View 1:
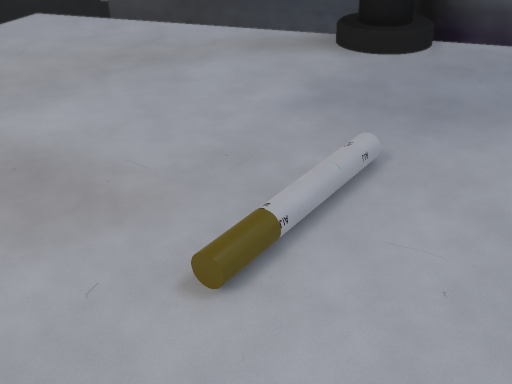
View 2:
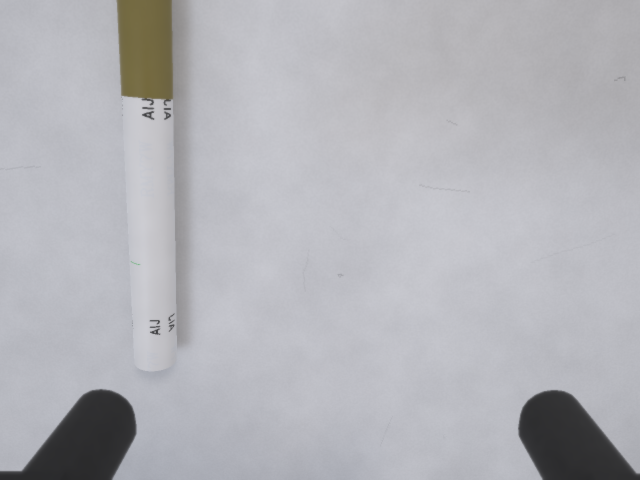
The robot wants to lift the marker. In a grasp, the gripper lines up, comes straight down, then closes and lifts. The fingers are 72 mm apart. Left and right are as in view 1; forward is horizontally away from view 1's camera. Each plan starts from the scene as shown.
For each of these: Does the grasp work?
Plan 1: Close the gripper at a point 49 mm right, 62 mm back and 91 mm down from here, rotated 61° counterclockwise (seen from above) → No
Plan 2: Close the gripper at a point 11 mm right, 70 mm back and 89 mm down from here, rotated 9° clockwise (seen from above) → Yes
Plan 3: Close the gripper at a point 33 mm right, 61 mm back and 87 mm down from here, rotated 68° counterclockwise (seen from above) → No
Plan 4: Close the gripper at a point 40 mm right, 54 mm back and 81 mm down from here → No
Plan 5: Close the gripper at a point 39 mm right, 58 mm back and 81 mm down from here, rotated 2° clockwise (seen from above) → No
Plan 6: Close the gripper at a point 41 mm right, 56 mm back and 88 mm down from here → Yes
